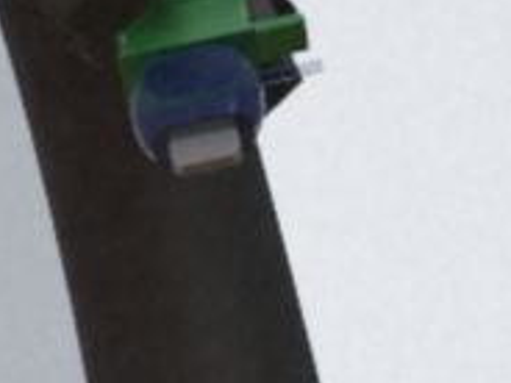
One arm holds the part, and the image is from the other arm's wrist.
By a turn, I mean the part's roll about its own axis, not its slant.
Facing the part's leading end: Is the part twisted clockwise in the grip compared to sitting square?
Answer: Yes

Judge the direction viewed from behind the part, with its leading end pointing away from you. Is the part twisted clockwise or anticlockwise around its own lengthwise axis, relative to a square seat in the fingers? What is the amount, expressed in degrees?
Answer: 32° anticlockwise

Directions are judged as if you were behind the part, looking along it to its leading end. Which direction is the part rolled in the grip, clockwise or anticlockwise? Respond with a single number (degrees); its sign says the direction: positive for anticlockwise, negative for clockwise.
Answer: 32

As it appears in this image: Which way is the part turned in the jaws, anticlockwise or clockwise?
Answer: Clockwise

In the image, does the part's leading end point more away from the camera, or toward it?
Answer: Toward
